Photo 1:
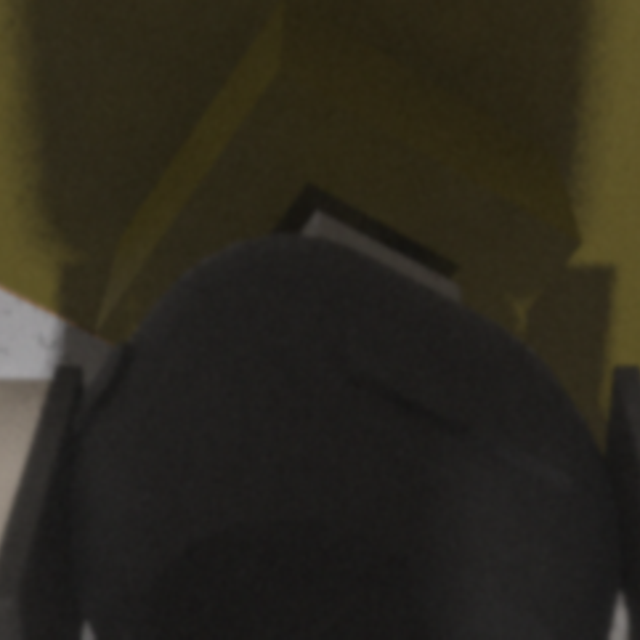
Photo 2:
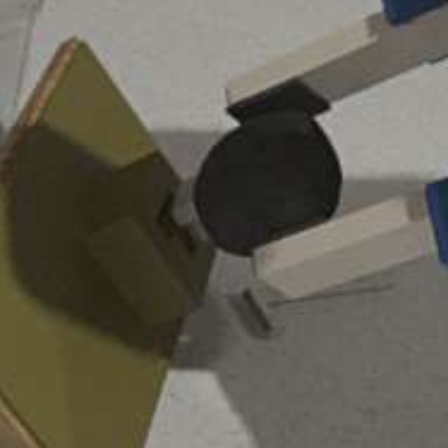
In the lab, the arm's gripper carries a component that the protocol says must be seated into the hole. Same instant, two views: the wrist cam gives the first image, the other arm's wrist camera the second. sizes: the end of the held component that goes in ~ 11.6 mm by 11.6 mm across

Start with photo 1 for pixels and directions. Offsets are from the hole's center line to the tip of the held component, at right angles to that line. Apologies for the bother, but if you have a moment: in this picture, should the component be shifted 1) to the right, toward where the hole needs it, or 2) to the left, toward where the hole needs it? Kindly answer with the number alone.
2
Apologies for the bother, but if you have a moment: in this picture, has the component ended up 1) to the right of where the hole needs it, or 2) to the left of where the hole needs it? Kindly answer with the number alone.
1
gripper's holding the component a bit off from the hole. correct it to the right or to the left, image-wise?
to the left
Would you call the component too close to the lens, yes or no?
Yes
